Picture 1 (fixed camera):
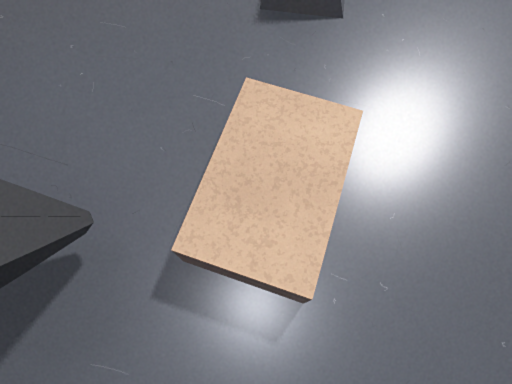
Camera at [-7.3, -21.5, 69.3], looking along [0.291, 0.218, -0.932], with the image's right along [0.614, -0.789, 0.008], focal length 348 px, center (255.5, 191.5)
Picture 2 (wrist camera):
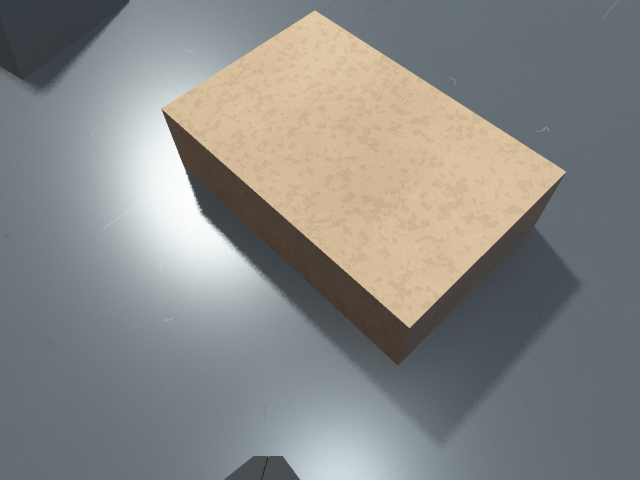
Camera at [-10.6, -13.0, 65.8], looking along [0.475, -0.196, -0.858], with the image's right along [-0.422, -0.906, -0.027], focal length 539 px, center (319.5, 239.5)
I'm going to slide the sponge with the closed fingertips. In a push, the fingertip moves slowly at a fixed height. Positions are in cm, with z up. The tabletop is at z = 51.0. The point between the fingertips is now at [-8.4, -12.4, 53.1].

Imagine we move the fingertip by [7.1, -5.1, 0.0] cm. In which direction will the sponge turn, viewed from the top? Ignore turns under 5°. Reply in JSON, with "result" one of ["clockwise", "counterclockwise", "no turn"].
{"result": "no turn"}
